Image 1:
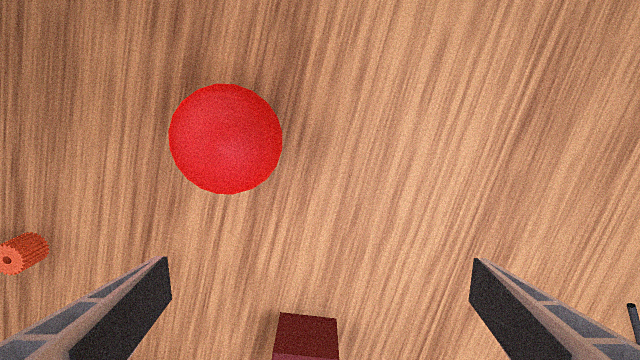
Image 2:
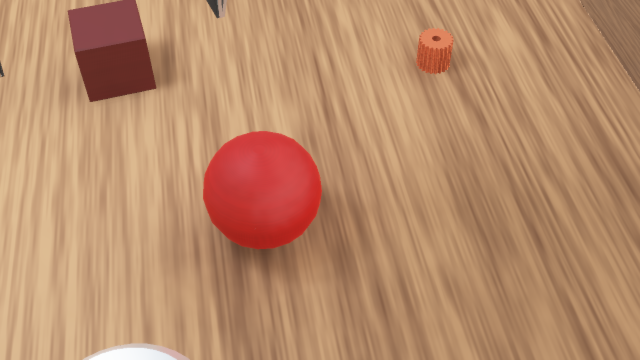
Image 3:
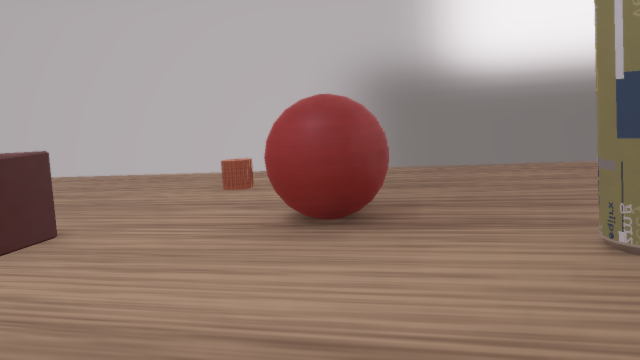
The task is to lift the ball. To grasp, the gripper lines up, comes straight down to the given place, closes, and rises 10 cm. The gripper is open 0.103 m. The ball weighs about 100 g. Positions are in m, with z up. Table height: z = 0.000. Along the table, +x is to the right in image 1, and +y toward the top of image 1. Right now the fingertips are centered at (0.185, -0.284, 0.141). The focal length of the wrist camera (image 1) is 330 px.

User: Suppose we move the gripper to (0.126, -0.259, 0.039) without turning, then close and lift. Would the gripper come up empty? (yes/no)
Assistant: no

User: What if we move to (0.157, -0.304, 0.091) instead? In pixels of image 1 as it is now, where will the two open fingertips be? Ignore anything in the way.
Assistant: (162, 262) and (366, 263)

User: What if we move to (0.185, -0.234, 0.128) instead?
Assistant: (170, 127) and (470, 129)

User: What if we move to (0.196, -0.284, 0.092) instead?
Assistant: (237, 225) and (449, 226)

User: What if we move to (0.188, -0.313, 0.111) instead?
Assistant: (212, 301) and (442, 302)
